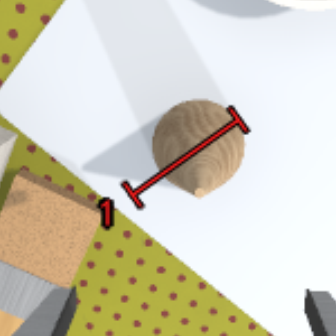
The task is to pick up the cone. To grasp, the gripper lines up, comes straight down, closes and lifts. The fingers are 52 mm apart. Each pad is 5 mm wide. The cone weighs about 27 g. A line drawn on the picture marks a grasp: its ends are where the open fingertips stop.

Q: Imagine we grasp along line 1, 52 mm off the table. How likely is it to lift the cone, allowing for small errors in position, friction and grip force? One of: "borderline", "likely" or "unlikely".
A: unlikely
